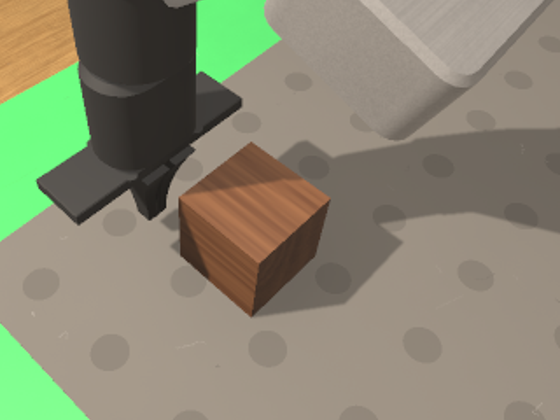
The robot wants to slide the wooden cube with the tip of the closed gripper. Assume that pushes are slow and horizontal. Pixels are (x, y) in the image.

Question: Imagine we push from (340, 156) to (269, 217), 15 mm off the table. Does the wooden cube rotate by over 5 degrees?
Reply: No.
